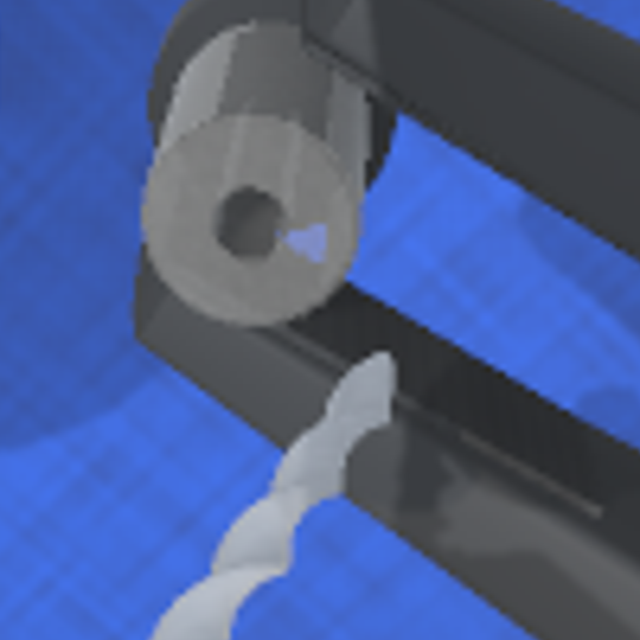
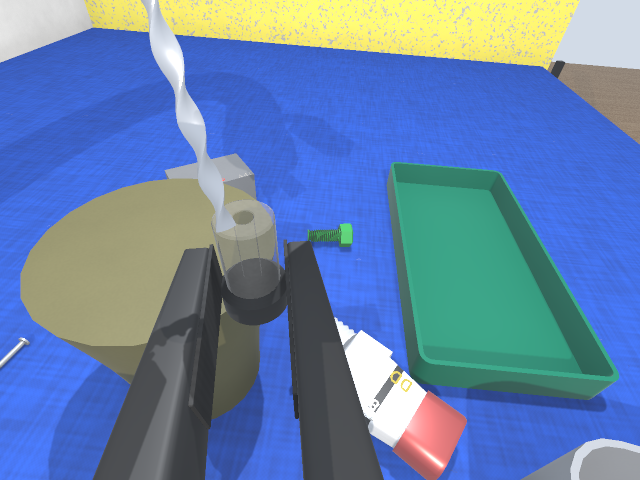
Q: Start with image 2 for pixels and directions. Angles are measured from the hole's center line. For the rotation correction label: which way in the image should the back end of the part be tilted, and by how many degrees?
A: Right, 5.7°
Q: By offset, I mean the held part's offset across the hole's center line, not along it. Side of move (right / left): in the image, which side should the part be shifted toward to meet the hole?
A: Right
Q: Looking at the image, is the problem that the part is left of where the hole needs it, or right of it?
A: It's left of it.
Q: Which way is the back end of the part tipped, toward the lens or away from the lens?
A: Away from the lens
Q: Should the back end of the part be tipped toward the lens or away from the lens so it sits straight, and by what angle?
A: Toward the lens, 14.5°
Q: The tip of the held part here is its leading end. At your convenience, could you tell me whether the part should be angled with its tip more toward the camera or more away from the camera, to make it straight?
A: Away
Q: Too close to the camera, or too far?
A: Too close.
